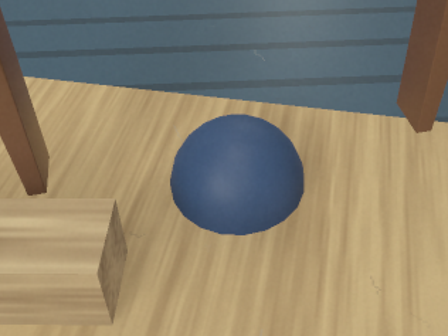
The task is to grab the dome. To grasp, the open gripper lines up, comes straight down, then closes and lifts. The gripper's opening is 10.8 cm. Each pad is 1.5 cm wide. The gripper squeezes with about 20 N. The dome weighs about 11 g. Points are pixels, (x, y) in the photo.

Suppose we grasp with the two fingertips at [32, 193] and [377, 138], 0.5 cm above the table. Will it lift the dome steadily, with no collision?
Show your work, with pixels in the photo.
Way in: clear.
The fingers overlap it by 1.6 cm from their tips.
Width at the pads: 3.9 cm
Once gripped, the pads press on it about 15° from head-on.
Weight: about 11 g
Center of mass: [237, 163], 0.4 cm horizontally from the middle of where it's gripped
The pads can hold that.
Answer: Yes.
